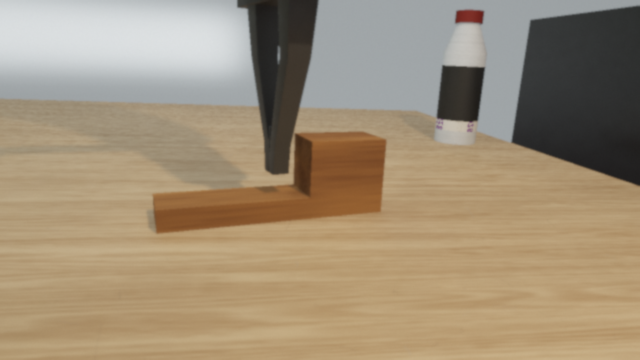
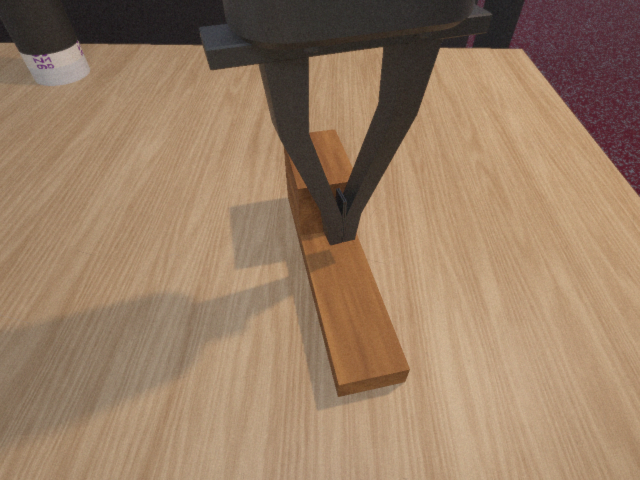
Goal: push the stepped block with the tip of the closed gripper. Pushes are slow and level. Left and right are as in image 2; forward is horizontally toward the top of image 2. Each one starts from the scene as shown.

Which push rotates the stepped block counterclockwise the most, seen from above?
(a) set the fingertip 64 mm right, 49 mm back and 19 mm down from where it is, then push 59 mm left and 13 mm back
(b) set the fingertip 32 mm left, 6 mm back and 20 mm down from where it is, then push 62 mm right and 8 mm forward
(b)

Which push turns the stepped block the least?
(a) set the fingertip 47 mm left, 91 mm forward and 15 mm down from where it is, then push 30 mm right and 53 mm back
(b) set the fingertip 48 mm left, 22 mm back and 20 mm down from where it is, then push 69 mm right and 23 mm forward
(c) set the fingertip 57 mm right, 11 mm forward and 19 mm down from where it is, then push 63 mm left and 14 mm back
(a)

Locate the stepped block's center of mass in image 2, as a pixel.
(326, 223)

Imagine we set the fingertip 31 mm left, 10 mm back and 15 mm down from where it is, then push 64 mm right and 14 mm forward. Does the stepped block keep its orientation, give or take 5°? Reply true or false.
false

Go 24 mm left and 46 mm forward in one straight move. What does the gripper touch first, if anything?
The stepped block

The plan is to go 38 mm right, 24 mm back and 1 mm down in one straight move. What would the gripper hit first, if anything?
Nothing

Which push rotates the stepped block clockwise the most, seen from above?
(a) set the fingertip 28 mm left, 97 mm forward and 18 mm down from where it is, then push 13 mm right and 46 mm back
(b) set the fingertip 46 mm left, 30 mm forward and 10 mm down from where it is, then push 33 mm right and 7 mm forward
(b)

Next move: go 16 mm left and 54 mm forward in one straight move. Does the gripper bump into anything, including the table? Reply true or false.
true

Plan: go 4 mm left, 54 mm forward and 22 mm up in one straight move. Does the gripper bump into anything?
Yes.
